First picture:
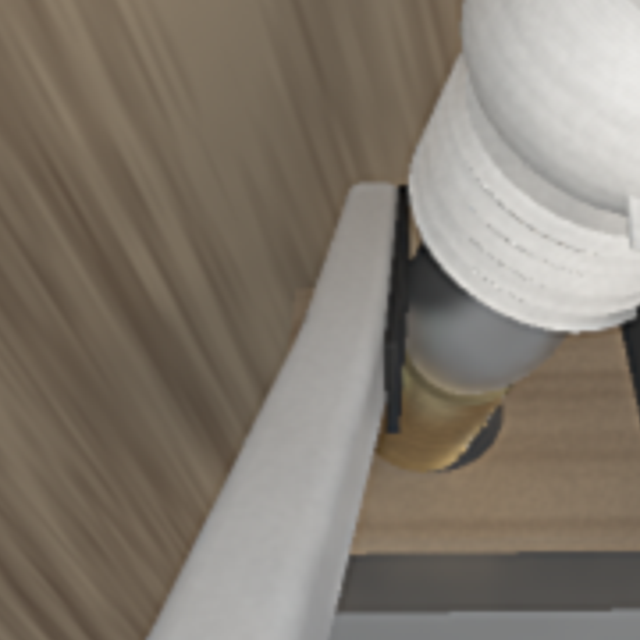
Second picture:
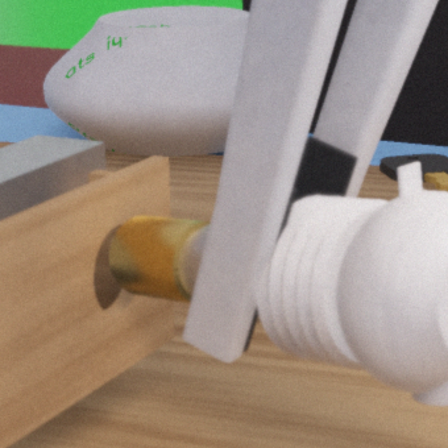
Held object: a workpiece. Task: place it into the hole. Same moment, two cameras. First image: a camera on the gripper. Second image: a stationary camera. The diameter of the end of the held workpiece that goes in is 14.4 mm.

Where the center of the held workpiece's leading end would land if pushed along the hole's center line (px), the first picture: (414,430)
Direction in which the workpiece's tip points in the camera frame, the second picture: [-0.64, -0.13, 0.76]
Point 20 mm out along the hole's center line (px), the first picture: (429,307)
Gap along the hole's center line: 3 mm
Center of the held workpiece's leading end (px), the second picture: (139,254)
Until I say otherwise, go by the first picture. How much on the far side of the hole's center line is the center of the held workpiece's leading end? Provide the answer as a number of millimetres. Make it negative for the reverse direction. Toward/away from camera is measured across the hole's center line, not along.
-2
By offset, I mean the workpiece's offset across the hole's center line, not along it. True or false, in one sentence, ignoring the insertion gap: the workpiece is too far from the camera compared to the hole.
False, it is not too far from the camera.
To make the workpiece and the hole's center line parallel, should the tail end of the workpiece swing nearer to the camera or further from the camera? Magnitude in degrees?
Further, 10°
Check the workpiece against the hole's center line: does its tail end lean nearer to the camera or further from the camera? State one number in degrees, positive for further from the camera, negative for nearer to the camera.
-10
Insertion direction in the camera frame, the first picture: [0.02, 0.73, 0.68]
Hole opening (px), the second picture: (118,269)
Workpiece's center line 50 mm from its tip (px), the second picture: (343,281)
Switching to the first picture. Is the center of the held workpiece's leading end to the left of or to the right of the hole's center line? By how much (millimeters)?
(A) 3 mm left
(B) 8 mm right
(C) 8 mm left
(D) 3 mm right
A
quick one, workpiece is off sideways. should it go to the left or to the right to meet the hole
to the right
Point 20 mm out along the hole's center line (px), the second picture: (215,285)
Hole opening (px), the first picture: (435,413)
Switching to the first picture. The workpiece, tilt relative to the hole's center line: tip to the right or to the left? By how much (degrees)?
Left, 18°
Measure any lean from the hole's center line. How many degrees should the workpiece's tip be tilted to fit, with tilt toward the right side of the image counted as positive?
18°
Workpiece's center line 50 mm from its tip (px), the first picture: (569,167)
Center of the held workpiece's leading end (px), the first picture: (413,416)
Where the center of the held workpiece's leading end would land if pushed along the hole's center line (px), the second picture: (125,252)
